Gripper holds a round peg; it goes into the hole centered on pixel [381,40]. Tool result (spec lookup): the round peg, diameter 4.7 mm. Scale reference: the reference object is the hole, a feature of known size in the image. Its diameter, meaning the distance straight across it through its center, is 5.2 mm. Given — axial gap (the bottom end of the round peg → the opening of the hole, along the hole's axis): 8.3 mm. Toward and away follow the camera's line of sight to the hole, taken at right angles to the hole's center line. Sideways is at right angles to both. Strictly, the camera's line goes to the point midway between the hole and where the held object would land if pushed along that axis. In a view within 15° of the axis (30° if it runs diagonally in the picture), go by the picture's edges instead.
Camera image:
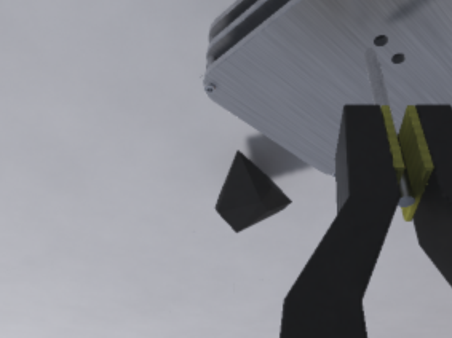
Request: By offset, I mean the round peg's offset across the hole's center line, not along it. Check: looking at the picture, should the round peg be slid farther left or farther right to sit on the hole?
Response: Farther right

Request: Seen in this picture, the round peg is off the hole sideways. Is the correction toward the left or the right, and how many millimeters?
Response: Toward the right, 5 mm

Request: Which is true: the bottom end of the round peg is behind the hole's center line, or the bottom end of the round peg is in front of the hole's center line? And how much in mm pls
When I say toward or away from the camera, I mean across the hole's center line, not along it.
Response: in front, 4 mm

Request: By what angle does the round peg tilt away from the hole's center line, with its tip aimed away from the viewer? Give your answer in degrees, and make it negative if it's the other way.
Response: 3

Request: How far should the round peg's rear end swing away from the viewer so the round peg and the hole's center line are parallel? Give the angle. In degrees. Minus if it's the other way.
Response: 3

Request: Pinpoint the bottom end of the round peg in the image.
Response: x=369, y=51

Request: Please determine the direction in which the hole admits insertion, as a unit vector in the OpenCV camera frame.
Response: [-0.01, -0.77, 0.64]

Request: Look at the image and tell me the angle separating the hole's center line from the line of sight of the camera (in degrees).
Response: 41°

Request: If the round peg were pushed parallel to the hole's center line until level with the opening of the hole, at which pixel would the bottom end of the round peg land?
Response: x=366, y=35
